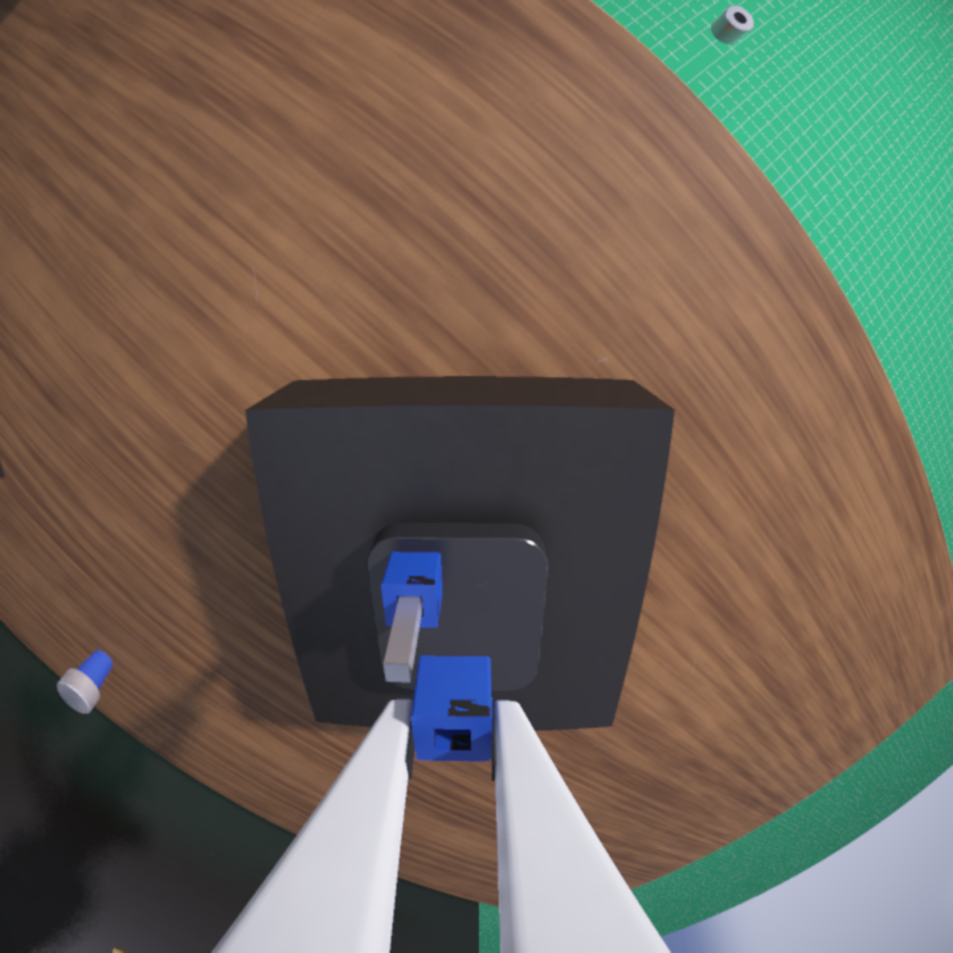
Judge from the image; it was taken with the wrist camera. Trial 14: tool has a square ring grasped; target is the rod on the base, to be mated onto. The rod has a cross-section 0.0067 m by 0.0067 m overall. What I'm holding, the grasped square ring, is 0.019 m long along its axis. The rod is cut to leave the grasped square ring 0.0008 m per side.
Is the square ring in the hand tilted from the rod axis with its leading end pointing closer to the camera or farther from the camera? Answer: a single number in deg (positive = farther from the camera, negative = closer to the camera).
0

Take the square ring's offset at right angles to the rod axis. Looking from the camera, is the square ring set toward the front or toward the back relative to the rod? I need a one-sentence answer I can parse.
It is set toward the front.

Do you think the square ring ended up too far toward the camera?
Yes

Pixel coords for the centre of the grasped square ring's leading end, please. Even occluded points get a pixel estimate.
(455, 680)

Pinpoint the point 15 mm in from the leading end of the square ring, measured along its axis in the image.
(453, 725)

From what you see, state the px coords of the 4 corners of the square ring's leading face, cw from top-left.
(418, 654), (490, 655), (489, 702), (423, 701)

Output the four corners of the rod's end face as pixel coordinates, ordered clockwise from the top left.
(383, 664), (408, 665), (410, 682), (386, 681)

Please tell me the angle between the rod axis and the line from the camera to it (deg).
46°

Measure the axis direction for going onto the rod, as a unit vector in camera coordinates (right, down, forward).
[0.01, -0.38, 0.92]

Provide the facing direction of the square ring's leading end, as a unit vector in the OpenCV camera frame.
[0.00, -0.38, 0.92]

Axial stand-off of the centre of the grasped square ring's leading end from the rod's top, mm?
6 mm

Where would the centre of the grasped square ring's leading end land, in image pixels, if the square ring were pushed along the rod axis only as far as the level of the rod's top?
(456, 663)

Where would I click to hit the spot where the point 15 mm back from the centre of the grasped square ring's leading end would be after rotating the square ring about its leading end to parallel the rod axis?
(452, 725)
